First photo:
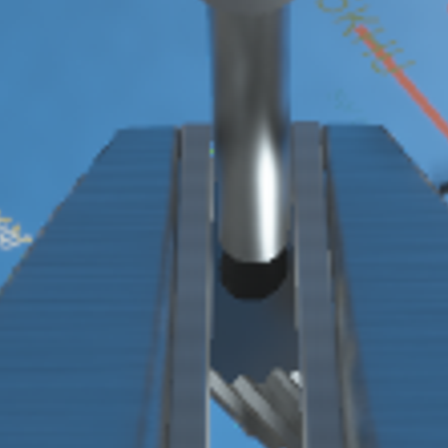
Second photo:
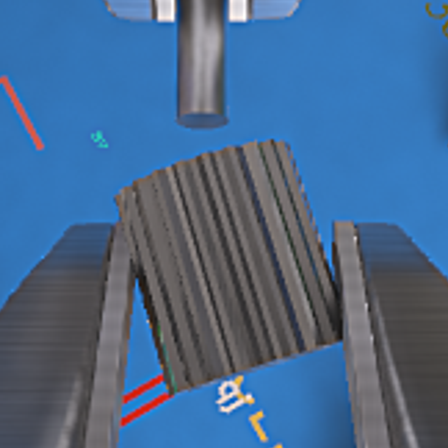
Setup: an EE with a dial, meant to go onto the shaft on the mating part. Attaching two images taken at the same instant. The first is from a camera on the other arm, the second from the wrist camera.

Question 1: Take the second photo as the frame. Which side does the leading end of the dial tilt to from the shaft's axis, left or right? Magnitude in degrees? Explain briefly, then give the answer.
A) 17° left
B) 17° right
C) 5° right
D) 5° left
Leading end at [202, 172]
10 mm back along its center line: [231, 268]
If it were straight, that would be at [202, 271]
The difference has a component of 29.1 px right
At about 9.99 px/mm, that's 29.1 / 9.99 = 2.9 mm
Its rear end leans asin(2.9 / 10) = 17° that way, so its leading end points left
Answer: A
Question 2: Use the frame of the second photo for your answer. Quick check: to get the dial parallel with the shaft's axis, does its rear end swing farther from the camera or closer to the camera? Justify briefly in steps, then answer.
If it were straight, the dial would be seen about 74° from end-on
It's seen about 80° from end-on
Its rear end leans 80 - 74 = 6° farther from the camera, so its leading end points closer to the camera
Answer: Closer
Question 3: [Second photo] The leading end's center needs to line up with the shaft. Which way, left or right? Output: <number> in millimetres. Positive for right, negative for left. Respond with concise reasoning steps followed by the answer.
Leading end at [202, 172], shaft at [202, 121]
Gap along the axis ≈ 5.5 mm
Pushed straight on, it lands at [202, 121]
Its miss has a component of 0.2 px left
Scale that way ≈ 9.46 px/mm
Offset = 0.2 / 9.46 = 0.0 mm
Answer: 0.0
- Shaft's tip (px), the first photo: [253, 229]
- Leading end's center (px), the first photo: [254, 265]
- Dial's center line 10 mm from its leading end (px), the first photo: [289, 311]
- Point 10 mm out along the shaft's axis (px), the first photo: [254, 293]
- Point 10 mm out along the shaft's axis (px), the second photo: [202, 216]
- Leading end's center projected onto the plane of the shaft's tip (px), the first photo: [253, 229]
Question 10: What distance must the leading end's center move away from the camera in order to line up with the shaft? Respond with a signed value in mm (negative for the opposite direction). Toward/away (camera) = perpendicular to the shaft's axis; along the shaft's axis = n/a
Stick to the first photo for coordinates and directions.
0.0
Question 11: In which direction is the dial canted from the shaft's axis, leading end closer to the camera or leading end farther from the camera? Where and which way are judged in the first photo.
Closer
